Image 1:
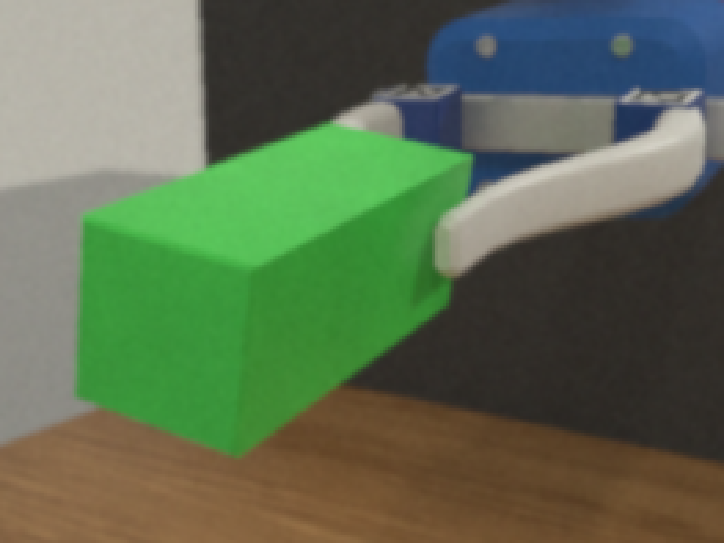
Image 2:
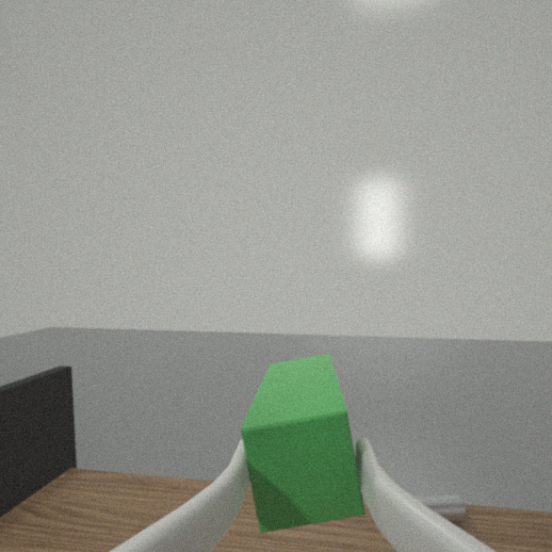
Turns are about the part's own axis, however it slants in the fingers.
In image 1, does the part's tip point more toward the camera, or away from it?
Toward
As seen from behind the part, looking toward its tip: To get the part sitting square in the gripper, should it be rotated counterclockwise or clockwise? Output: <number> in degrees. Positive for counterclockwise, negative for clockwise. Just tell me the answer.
-10
